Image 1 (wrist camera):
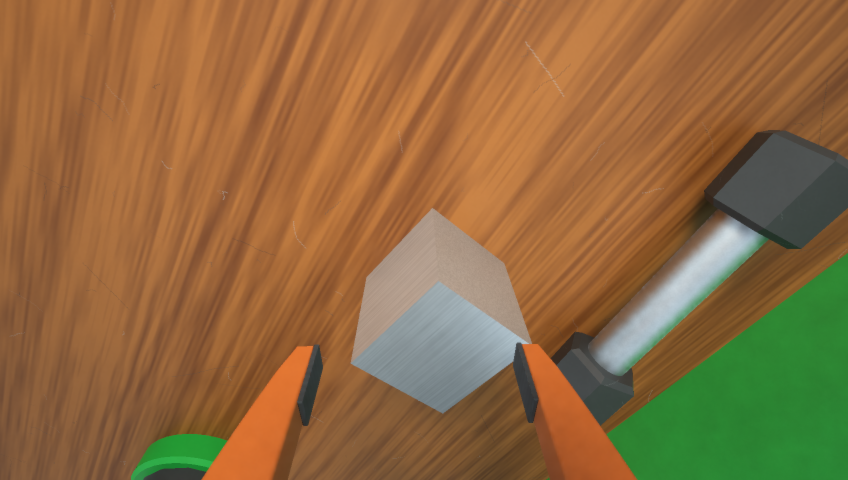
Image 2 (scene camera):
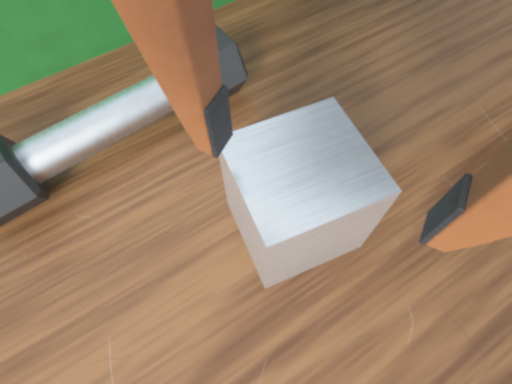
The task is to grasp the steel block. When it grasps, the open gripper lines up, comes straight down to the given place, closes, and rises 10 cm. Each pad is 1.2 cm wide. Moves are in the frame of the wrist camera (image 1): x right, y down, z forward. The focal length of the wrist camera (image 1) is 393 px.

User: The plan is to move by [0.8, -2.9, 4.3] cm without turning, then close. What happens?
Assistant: It slips out as the fingers close.

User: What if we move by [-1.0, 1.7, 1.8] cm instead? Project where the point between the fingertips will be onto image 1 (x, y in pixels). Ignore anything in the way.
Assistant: [395, 381]

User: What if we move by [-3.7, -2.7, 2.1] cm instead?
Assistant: [331, 276]

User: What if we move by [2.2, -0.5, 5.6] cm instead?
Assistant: [462, 312]

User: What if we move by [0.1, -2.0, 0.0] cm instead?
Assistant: [420, 301]

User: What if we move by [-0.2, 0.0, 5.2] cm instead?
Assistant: [415, 324]

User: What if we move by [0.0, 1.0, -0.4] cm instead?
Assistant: [418, 383]

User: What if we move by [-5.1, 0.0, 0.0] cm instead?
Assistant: [281, 354]

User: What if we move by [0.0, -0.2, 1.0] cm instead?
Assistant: [418, 342]
